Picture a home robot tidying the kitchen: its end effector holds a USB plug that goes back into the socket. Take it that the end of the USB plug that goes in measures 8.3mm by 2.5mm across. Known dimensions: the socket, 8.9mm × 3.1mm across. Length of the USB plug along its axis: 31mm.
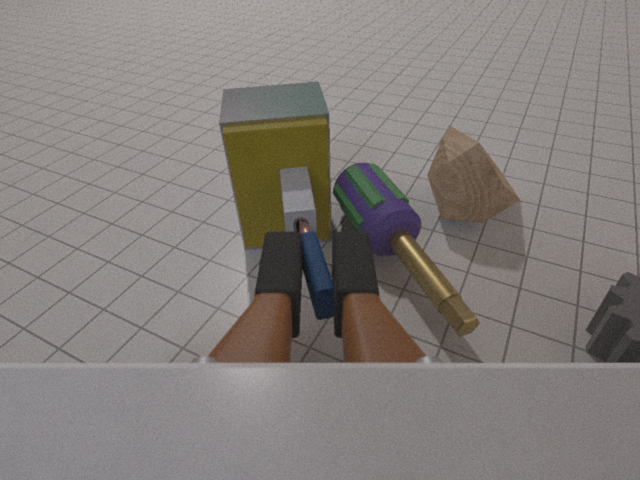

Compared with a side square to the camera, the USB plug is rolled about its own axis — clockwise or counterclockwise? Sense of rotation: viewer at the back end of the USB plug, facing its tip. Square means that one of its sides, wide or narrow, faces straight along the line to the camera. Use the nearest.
clockwise

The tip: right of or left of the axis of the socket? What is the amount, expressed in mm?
0.6 mm right

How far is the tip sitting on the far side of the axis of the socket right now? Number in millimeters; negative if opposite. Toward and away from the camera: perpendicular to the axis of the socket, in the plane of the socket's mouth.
0.4

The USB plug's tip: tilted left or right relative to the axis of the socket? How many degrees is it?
5° left

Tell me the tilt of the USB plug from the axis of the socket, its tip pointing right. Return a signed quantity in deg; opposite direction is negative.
-5

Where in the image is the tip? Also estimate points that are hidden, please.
(303, 231)

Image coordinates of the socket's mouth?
(301, 230)

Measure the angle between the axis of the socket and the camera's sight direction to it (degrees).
39

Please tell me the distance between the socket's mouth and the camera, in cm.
13.4 cm

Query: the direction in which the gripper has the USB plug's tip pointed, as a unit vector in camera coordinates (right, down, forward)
[-0.21, -0.63, 0.75]

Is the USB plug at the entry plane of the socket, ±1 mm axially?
yes

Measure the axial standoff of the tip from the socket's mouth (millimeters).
0.3

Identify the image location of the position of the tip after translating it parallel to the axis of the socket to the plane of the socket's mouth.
(303, 231)

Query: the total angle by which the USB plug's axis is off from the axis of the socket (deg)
5
